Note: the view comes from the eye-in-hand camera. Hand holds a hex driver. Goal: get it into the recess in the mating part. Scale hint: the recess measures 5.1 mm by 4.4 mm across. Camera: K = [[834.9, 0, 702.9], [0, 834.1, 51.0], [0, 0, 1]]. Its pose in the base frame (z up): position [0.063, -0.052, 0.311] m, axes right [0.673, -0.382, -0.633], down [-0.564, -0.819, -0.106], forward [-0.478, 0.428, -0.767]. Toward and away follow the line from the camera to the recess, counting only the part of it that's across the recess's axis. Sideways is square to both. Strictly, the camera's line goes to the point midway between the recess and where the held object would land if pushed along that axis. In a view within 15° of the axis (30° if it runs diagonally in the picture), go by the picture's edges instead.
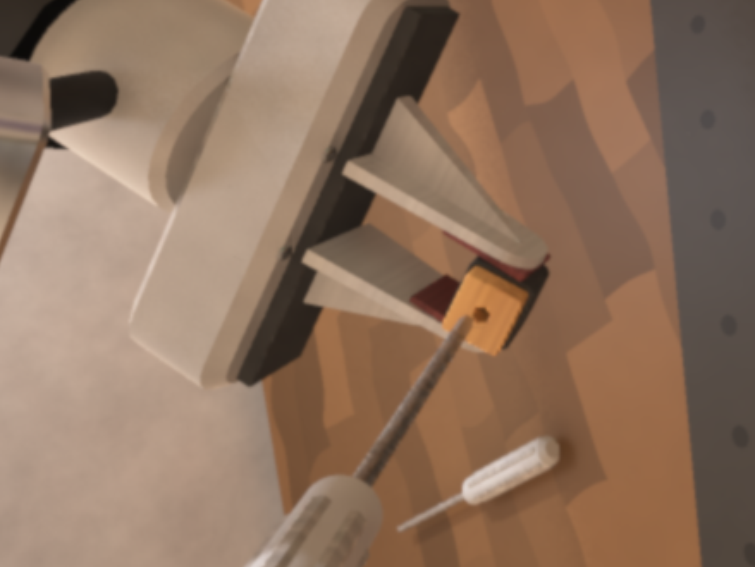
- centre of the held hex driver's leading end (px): (466, 321)
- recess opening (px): (481, 315)
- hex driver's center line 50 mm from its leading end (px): (403, 419)
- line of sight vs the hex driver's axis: 27.5°

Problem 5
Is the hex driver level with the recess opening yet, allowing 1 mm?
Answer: no
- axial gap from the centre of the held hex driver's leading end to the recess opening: 7.3 mm
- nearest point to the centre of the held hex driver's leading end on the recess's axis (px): (472, 327)
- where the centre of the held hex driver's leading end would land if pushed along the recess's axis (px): (476, 310)

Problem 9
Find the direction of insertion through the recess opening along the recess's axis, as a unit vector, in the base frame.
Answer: [-0.35, 0.49, -0.80]

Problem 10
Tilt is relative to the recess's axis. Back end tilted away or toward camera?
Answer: toward

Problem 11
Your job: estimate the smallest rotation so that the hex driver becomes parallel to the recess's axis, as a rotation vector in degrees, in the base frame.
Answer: [-2, -5, -2]

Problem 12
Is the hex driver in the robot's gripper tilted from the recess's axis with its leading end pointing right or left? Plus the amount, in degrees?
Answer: left, 3.4°

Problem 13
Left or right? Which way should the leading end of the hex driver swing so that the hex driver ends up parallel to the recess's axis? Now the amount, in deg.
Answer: right, 3.4°

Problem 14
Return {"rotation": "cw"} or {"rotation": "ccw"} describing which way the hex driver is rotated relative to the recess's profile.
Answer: {"rotation": "ccw"}

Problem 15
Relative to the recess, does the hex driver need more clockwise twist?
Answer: Yes.

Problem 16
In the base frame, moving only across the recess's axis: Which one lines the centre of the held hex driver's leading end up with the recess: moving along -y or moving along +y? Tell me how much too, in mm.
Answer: -y, 1.7 mm
